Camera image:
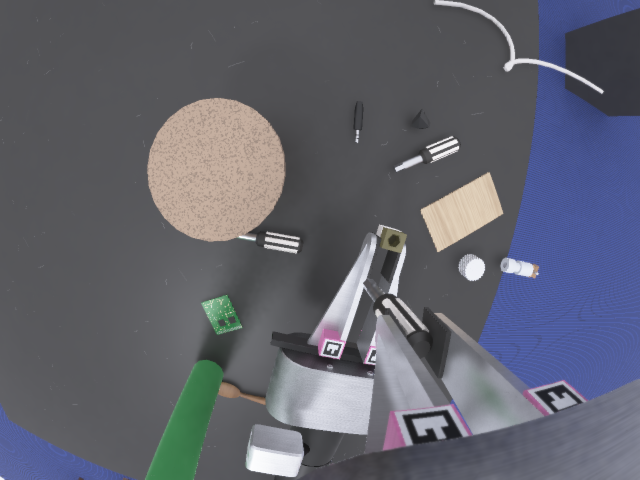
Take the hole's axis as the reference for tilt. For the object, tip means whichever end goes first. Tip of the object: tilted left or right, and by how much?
Left by 4.9°
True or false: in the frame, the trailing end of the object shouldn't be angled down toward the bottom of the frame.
True
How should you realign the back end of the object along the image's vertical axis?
Tilt it up
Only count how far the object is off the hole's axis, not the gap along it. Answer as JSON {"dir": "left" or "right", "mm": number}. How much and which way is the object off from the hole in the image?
{"dir": "left", "mm": 20.4}
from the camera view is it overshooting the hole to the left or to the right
to the left
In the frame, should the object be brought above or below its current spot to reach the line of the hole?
Above
